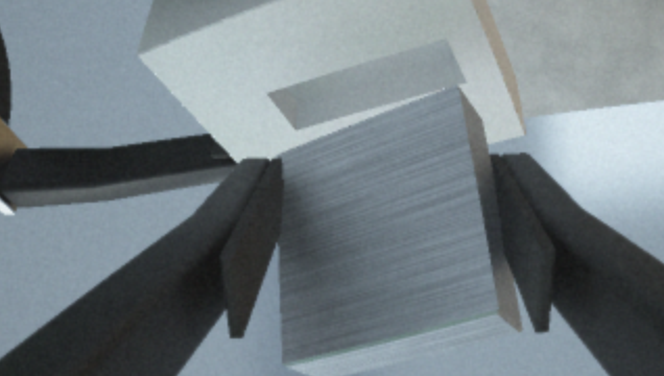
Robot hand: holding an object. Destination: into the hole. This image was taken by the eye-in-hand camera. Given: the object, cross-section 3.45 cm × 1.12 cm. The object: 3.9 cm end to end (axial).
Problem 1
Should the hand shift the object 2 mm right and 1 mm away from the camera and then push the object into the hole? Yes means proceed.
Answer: No. That move goes the wrong way. Swing the object's tail end 5° left and 4° towards the camera, pivoting on its leading end. Twist it 5° clockwise, as seen from its tail end. Move the object 2 mm left and 1 mm away from the camera. Then slide it straight in.
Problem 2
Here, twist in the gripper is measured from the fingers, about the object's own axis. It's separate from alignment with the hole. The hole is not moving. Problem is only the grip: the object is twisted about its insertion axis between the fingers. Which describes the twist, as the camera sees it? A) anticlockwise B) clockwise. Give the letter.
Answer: A
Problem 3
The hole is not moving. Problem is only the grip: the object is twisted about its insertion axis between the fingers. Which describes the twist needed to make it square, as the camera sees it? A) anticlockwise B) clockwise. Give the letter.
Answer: B
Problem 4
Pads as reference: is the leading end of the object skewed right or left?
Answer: Left
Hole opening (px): [365, 87]
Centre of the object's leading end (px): [377, 135]
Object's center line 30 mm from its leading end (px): [395, 296]
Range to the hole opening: 13.1 cm
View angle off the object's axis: 55°
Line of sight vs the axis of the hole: 47°
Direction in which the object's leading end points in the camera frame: [-0.10, -0.87, 0.48]
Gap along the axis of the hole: 12 mm
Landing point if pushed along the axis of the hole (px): [377, 84]
